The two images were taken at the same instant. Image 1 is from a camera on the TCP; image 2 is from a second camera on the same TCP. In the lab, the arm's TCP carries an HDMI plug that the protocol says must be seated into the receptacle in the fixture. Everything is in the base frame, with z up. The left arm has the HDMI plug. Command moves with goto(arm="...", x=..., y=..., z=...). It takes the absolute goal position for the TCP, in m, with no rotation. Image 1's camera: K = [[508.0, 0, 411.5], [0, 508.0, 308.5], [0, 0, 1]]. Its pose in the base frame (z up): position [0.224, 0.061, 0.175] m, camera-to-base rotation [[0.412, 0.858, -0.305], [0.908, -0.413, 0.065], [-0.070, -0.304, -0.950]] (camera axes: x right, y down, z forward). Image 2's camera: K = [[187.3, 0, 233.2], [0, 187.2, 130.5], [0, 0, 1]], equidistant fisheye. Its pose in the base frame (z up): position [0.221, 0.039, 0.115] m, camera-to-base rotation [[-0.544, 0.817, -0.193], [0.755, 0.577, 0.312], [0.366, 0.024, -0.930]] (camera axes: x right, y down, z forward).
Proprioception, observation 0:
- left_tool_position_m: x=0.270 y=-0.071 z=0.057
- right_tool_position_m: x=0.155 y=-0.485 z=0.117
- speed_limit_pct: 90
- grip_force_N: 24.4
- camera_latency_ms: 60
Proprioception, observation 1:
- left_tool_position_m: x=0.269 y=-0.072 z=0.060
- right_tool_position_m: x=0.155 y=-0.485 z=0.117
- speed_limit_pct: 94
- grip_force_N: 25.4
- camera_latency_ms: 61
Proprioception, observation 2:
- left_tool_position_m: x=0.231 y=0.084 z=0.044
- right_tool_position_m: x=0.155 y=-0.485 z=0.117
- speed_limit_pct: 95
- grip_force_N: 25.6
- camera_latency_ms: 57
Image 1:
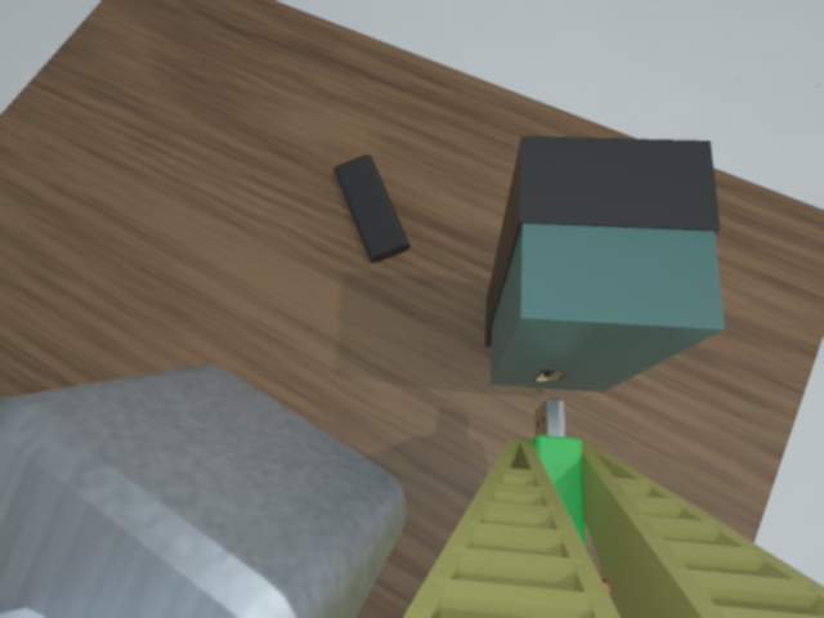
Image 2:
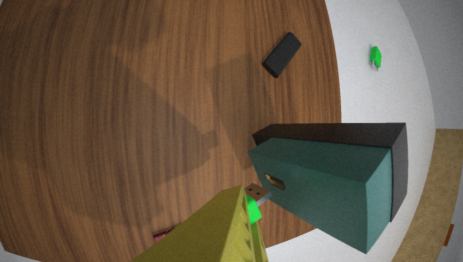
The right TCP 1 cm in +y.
goto(arm="right", x=0.155, y=-0.475, z=0.117)

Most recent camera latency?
57 ms
